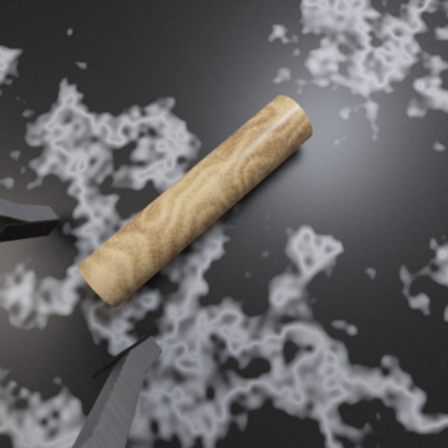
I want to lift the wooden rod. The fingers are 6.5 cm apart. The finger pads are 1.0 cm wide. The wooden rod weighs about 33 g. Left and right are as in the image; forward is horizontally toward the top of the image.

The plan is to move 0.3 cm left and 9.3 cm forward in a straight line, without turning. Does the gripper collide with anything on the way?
Yes
